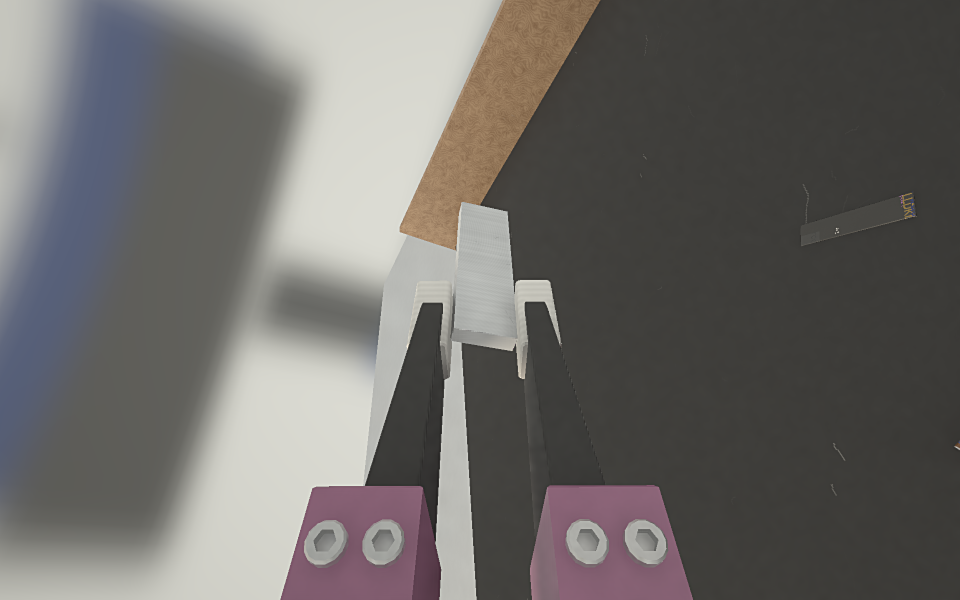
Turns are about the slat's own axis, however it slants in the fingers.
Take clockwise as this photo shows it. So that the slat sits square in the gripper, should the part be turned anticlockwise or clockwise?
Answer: anticlockwise

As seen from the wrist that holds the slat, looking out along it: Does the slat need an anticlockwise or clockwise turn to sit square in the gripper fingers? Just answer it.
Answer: anticlockwise

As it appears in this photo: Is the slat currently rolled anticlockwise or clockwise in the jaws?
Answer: clockwise

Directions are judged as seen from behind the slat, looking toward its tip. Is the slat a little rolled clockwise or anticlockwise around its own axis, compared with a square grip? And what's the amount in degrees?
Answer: clockwise, 15 degrees
